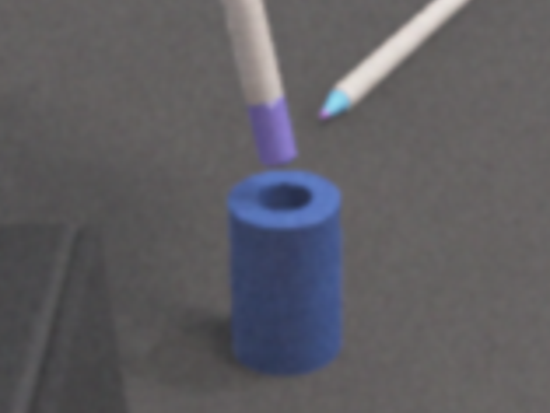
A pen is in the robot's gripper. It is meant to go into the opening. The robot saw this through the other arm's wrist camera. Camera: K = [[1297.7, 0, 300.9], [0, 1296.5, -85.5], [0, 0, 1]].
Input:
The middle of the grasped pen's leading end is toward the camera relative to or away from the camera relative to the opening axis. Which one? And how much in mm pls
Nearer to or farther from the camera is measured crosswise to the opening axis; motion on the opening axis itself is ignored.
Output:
Toward, 0.3 mm
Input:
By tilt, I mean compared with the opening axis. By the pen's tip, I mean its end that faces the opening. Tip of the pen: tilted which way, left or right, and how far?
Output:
11.1° to the right
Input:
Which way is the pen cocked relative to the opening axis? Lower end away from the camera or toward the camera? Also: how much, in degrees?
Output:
Toward, 6.0°
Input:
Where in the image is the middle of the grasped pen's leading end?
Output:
[278, 160]
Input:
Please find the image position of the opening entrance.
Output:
[283, 197]
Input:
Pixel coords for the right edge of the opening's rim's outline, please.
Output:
[313, 196]
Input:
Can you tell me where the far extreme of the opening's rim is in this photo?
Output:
[283, 182]
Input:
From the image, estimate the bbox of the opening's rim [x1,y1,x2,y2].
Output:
[254, 182, 313, 212]
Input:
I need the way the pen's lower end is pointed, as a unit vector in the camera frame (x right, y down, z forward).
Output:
[0.21, 0.96, 0.19]
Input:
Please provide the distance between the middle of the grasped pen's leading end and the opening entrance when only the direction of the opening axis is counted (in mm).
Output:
9.1 mm
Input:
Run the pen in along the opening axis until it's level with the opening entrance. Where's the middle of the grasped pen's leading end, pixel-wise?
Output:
[279, 197]
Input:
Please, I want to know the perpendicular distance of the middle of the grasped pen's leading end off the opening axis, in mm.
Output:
1.0 mm
